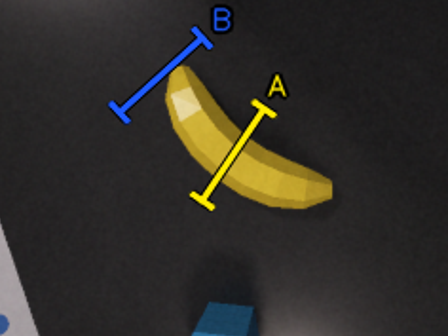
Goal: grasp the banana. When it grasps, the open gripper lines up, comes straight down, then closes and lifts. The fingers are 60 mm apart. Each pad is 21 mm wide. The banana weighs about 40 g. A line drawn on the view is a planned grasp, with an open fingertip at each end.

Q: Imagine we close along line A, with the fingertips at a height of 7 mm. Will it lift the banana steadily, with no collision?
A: Yes
